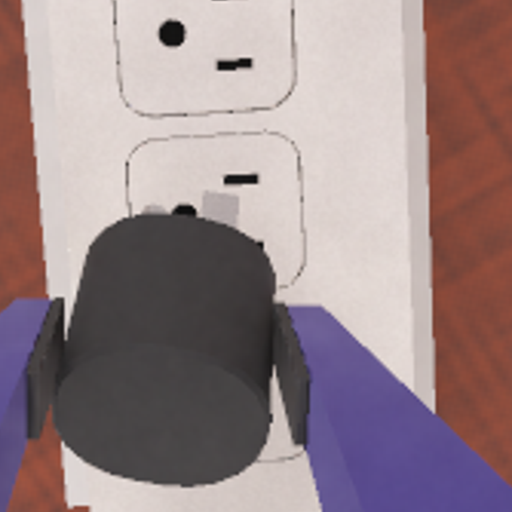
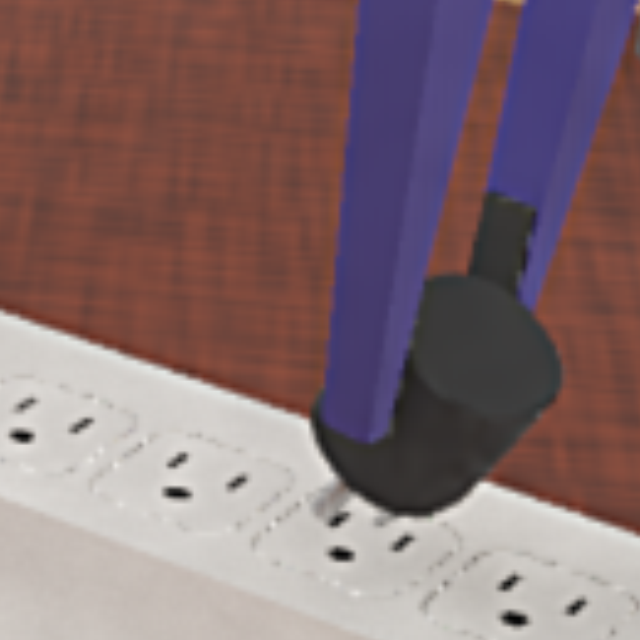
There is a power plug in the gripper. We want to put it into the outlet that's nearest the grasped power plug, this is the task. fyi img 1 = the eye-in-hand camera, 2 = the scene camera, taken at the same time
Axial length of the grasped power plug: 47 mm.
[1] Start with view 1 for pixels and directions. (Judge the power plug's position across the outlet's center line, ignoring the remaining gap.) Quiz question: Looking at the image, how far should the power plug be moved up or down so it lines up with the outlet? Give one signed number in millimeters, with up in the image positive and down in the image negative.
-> -1 mm
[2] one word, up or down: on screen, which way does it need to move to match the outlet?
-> down
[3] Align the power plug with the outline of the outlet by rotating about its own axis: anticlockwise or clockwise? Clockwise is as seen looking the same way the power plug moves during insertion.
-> Anticlockwise
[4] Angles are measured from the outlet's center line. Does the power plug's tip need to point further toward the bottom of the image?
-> Yes
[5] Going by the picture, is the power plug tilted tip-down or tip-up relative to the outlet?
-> tip-up
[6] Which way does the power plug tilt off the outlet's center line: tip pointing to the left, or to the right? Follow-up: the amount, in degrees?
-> Right, 4°
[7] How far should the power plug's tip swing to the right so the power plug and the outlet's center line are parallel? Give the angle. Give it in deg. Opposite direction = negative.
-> -4
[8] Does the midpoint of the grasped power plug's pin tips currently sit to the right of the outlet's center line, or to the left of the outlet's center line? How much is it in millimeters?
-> Left, 5 mm
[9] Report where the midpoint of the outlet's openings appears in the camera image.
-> [215, 215]
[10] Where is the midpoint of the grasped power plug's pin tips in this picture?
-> [187, 218]
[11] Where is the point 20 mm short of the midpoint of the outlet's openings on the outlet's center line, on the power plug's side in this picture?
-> [216, 235]
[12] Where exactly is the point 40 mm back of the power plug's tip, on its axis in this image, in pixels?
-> [164, 385]
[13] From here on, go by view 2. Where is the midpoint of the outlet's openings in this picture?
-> [356, 542]
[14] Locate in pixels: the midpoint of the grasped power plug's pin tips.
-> [343, 502]
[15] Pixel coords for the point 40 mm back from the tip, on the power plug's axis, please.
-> [458, 368]
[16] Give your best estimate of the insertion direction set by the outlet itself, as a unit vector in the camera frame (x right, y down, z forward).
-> [-0.01, 0.86, 0.52]
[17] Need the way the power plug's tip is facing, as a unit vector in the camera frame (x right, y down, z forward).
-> [-0.31, 0.55, 0.78]
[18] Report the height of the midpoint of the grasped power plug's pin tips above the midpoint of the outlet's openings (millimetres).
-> 10 mm
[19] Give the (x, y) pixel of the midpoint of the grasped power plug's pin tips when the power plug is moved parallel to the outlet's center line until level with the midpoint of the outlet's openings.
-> [336, 550]
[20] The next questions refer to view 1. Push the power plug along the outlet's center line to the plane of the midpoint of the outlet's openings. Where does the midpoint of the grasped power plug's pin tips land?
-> [188, 209]
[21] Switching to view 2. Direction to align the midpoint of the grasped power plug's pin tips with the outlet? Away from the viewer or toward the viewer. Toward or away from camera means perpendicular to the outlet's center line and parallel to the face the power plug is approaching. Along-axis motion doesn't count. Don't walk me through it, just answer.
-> Away
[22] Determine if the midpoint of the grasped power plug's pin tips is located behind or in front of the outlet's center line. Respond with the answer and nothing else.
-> In front
